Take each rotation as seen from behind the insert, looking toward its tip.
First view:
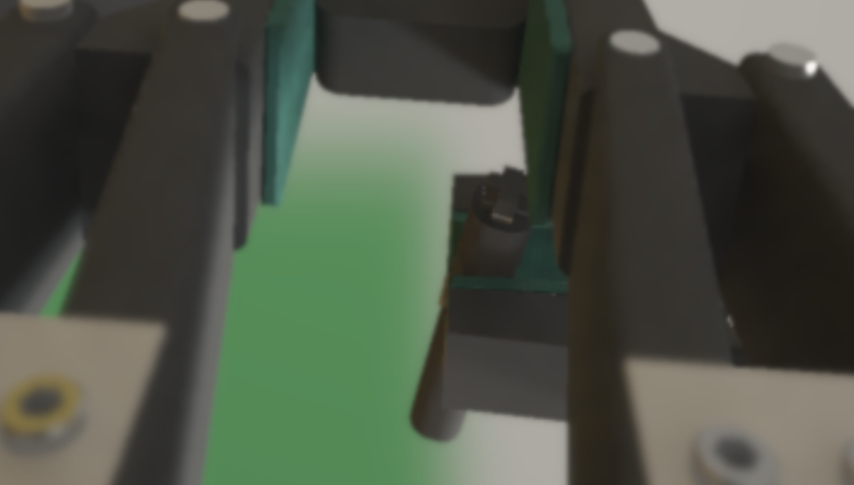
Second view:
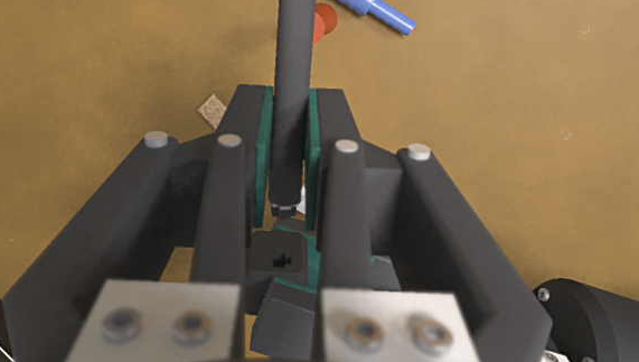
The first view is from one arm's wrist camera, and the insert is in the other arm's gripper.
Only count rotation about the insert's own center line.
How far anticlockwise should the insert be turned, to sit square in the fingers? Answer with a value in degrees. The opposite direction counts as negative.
-10

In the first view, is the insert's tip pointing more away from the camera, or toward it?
toward
